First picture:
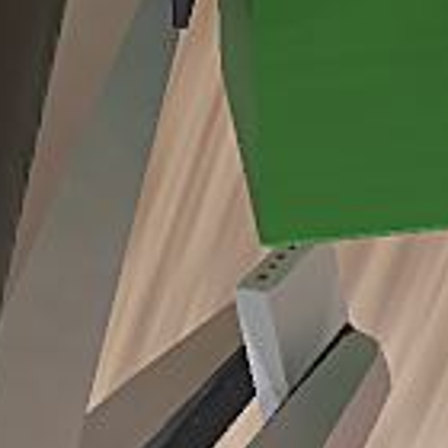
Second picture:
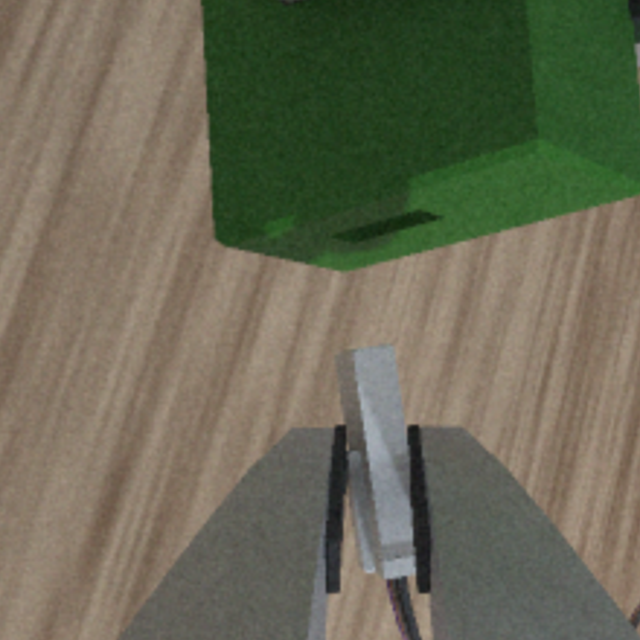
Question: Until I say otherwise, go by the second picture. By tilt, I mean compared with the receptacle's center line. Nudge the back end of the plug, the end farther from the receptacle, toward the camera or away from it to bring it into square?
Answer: Toward the camera
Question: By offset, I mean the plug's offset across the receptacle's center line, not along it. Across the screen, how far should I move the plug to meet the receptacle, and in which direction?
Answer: 3.6 mm to the right
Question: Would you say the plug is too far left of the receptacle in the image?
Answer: Yes
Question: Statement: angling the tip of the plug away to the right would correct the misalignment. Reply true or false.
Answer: true
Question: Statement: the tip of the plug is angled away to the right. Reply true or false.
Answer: false
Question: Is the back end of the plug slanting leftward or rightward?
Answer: It slants rightward.
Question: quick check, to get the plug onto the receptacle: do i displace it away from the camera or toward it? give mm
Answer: away from the camera, 3.6 mm
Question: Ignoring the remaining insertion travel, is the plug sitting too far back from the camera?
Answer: No.
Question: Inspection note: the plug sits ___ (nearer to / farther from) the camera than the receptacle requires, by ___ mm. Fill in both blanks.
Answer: Nearer to, 3.6 mm
